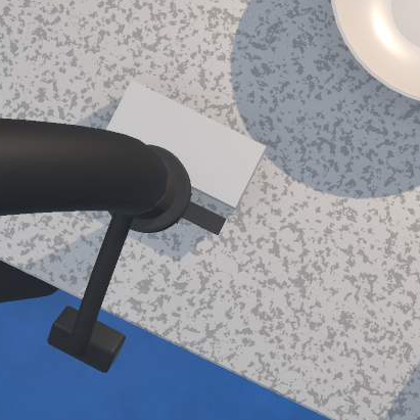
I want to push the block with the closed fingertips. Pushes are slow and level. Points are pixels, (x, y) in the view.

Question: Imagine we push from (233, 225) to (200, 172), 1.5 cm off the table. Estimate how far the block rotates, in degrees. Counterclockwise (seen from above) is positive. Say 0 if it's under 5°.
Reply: 13
